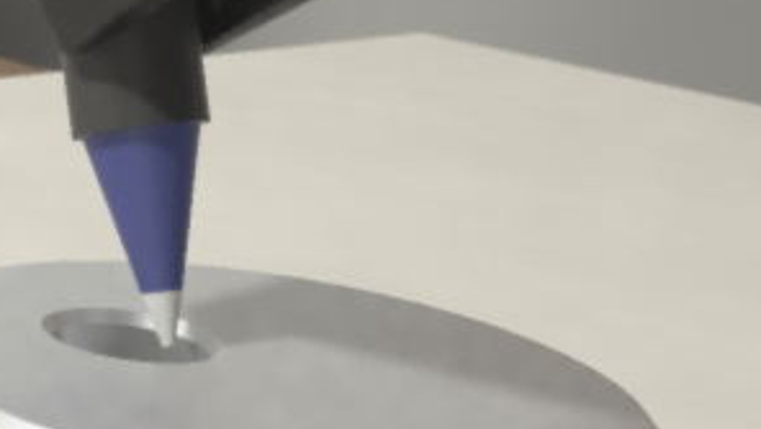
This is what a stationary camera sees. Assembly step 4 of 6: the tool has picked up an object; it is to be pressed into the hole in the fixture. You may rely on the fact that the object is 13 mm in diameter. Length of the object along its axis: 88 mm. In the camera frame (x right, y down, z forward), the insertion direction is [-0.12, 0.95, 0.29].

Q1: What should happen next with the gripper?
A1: Swing the object's back end 16° to the right and 14° toward the viewer, pivoting on its lower end. Shift the object 3.5 mm to the left and 3.4 mm away from the viewer. Then guide it straight in.
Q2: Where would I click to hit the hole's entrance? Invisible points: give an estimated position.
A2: (133, 334)
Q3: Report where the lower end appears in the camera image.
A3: (168, 345)
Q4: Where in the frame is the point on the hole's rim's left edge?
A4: (54, 323)
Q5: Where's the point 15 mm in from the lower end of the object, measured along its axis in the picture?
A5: (148, 186)
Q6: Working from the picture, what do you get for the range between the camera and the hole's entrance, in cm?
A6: 22.6 cm
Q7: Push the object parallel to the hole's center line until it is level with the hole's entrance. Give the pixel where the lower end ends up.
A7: (168, 349)
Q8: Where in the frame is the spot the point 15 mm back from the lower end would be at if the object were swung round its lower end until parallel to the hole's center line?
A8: (192, 189)
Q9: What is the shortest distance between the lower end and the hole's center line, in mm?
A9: 4.9
